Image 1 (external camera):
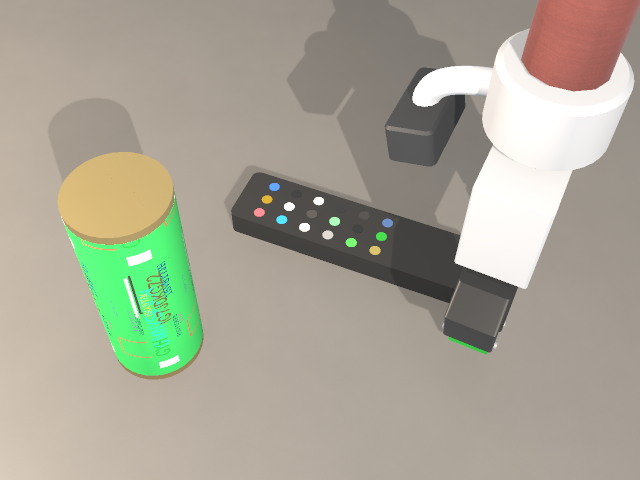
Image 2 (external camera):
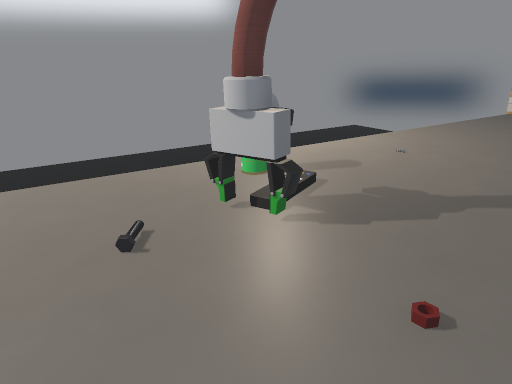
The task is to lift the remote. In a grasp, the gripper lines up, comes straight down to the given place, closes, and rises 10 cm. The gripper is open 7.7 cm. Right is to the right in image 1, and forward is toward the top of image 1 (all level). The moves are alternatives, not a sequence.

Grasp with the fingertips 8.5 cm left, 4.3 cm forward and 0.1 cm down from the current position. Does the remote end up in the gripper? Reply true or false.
true

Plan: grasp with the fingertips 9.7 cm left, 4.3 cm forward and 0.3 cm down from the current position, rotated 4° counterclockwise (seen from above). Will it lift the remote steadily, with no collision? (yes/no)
yes

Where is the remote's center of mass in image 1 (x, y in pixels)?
[351, 235]

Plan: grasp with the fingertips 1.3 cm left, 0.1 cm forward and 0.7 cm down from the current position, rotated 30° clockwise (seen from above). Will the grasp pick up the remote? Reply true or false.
false

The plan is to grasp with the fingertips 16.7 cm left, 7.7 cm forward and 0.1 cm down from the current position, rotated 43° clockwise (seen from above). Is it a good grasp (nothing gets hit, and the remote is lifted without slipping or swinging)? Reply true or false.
false

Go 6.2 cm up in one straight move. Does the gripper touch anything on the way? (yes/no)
no

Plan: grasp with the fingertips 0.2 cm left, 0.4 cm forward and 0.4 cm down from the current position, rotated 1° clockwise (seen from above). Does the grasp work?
No

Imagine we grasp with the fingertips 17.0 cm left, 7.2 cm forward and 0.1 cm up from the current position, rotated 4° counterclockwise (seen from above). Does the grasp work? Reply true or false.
false

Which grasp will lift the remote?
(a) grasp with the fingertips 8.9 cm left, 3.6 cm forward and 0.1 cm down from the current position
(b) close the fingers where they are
(a)

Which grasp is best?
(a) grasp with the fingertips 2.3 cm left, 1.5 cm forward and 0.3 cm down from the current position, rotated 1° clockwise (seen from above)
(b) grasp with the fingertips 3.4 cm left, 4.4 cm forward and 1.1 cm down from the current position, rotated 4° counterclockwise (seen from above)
(a)
